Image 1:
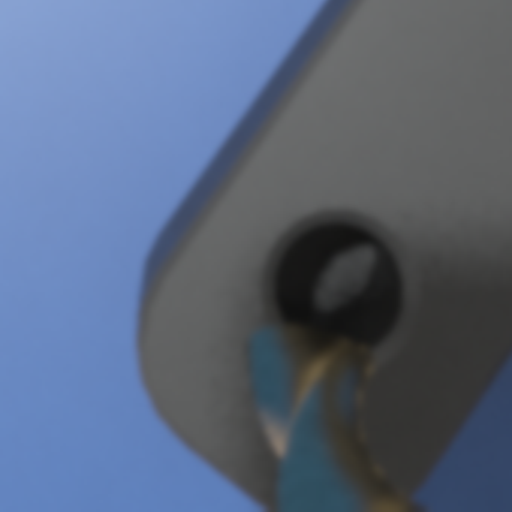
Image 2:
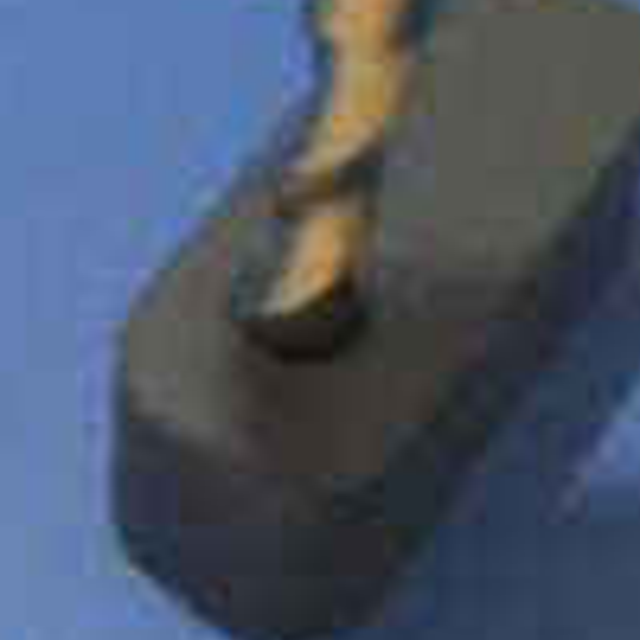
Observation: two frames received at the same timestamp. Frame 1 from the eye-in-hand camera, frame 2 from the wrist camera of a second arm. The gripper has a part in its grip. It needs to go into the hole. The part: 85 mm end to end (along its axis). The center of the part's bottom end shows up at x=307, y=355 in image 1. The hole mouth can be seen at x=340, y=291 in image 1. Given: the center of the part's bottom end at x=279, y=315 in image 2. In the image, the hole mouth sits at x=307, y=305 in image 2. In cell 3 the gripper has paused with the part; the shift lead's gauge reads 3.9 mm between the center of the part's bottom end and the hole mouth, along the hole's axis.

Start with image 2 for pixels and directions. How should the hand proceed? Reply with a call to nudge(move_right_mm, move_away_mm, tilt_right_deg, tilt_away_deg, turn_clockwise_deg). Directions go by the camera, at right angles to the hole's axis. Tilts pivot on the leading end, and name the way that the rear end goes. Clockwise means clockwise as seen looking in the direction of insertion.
nudge(2.0, 4.1, -4, 11, 0)
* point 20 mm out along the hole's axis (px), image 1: x=370, y=343
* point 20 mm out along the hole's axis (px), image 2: x=326, y=139
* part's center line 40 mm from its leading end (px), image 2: x=355, y=53
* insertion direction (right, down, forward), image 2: [0.04, 0.65, 0.76]
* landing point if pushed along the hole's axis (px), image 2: x=276, y=346
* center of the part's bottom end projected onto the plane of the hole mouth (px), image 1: x=303, y=344
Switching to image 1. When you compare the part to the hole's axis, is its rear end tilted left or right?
right
